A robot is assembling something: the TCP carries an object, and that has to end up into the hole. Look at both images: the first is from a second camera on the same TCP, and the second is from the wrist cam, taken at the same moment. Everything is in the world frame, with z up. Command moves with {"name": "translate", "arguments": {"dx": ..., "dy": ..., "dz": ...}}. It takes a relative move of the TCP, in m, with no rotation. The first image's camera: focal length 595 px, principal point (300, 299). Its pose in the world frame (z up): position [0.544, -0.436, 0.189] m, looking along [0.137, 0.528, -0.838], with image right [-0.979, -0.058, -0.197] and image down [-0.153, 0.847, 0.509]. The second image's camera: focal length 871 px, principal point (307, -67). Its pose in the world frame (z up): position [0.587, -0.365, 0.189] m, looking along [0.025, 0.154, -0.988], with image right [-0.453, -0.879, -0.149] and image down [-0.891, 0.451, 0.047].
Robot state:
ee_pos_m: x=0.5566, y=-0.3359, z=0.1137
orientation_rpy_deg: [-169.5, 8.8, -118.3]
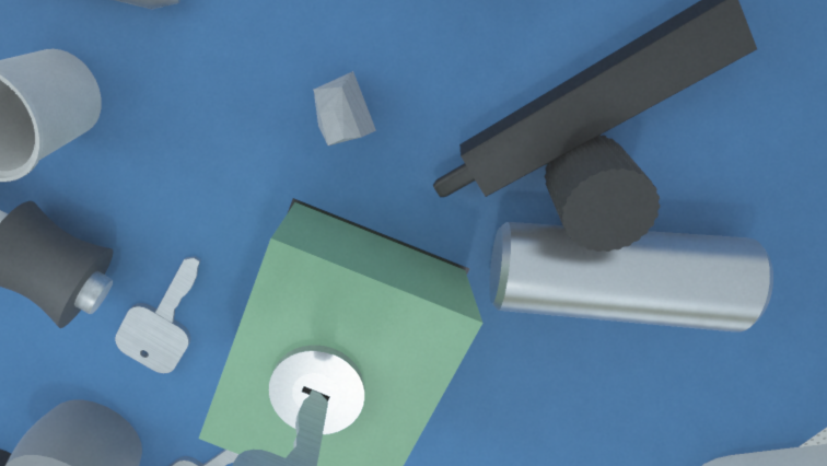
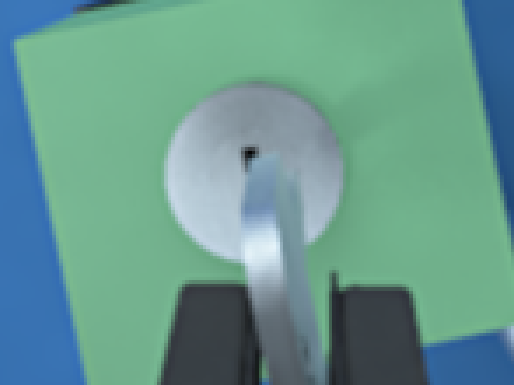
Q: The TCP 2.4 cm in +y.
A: {"name": "translate", "arguments": {"dx": 0.0000, "dy": 0.0240, "dz": 0.0000}}
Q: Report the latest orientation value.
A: [-169.5, 8.8, -118.3]
